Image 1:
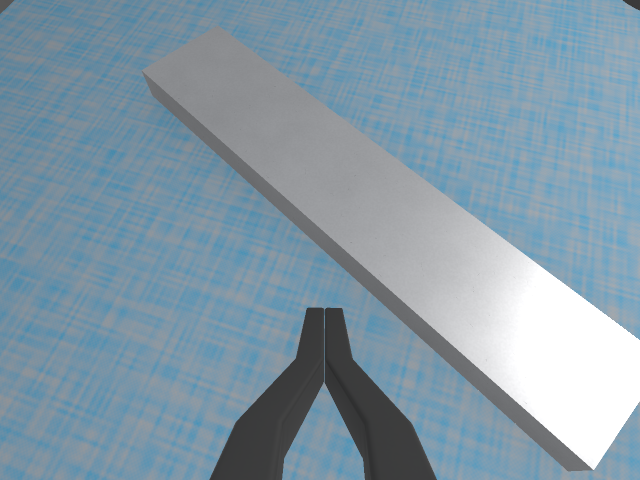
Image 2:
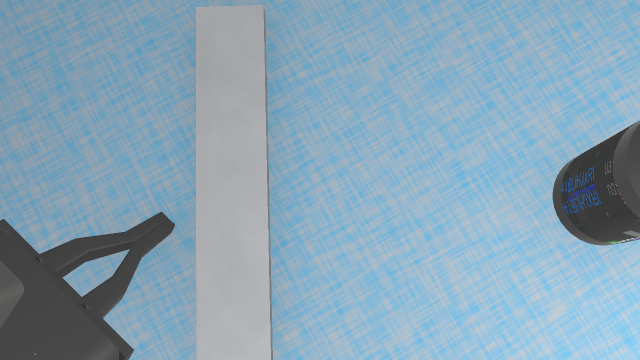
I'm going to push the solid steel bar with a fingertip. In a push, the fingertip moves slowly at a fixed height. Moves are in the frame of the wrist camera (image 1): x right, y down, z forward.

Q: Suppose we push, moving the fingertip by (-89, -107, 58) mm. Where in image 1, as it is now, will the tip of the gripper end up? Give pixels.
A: (133, 71)

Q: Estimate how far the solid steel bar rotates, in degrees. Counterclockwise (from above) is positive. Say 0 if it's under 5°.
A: 0

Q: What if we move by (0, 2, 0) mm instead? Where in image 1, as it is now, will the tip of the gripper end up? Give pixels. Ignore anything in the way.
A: (324, 324)

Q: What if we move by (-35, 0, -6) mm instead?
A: (217, 323)

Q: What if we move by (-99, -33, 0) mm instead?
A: (34, 223)
